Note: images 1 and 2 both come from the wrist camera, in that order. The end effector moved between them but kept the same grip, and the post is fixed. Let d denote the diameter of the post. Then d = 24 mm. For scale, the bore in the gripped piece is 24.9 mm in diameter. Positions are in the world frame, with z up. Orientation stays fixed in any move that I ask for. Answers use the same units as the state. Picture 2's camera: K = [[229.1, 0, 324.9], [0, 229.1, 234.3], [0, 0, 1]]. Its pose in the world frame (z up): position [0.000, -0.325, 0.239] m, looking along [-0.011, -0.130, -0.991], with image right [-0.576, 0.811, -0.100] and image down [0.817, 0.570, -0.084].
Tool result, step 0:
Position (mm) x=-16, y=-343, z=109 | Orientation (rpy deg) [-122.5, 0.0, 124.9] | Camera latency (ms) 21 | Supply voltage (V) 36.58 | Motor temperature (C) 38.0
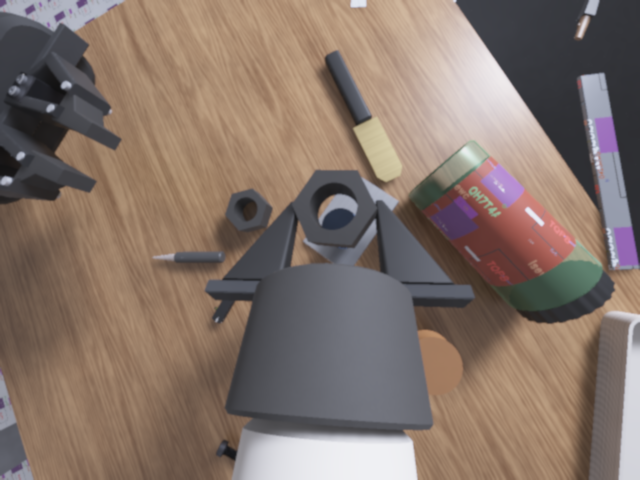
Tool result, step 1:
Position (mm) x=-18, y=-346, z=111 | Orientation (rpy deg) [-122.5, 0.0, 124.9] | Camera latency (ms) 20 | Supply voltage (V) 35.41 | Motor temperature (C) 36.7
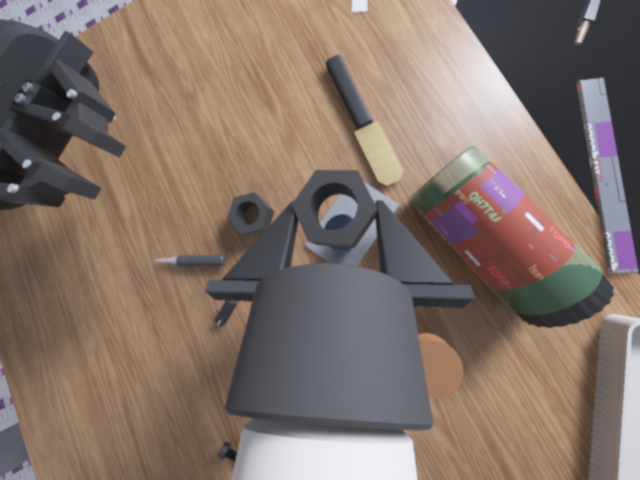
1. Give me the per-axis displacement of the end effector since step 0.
x=-2, y=-3, z=2

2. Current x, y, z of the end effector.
x=-18, y=-346, z=111
